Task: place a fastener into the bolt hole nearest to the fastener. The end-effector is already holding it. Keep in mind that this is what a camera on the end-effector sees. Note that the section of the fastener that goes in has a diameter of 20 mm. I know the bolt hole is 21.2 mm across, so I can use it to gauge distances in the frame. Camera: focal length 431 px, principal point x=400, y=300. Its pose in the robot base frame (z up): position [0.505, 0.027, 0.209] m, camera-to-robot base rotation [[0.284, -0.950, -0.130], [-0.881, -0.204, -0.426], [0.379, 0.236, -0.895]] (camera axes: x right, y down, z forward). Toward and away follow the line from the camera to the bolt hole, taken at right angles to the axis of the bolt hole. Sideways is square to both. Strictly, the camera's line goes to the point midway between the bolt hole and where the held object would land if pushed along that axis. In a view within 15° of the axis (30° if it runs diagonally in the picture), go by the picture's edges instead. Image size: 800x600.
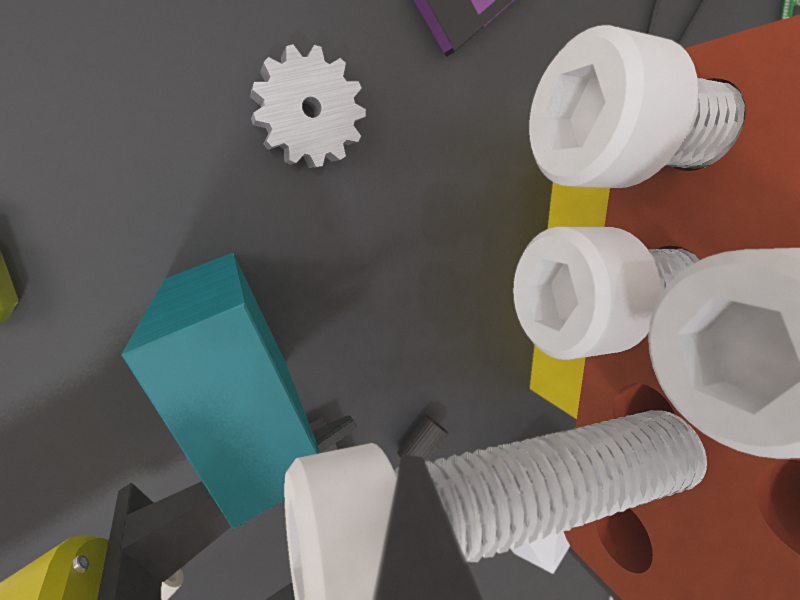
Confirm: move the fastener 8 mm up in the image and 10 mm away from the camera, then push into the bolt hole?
Yes. It's already straight, so go ahead.

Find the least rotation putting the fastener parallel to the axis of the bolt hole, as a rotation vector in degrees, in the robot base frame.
[0, 0, 0]

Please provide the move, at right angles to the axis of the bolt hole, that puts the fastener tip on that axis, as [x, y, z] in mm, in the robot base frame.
[-0.3, -0.1, -13.2]

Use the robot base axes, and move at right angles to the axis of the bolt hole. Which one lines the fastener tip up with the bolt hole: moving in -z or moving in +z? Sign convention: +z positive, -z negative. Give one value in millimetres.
-13
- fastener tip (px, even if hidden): x=669, y=448
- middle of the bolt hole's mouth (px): x=643, y=419
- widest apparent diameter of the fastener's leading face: 82 px
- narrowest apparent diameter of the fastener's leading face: 56 px
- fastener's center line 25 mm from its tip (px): x=596, y=468
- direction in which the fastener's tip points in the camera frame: [0.93, -0.06, 0.37]
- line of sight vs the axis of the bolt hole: 42.0°
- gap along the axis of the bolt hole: 7 mm
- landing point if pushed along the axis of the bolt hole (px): x=687, y=443
